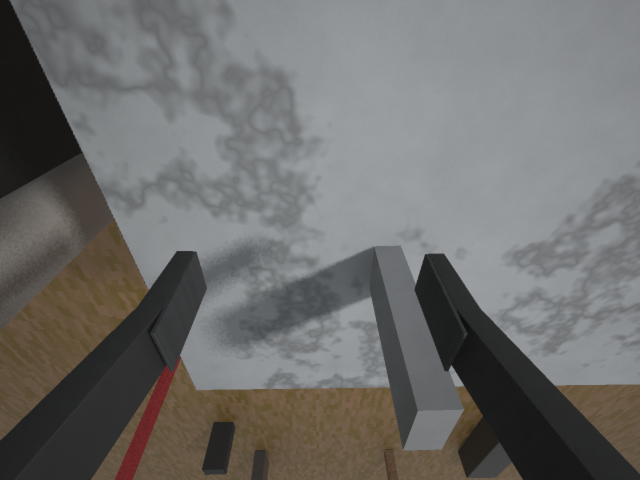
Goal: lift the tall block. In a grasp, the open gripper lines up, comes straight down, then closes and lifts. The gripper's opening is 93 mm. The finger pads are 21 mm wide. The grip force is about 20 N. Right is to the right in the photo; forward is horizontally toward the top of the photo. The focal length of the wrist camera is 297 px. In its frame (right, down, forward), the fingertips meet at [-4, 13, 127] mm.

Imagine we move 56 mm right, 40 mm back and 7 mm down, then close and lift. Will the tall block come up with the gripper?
Yes

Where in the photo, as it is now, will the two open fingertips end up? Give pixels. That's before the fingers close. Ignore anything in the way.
[331, 316] and [505, 316]

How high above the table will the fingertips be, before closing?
71 mm

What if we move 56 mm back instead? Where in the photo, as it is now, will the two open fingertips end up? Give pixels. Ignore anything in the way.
[226, 348] and [398, 348]

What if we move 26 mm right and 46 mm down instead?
[275, 213] and [441, 215]
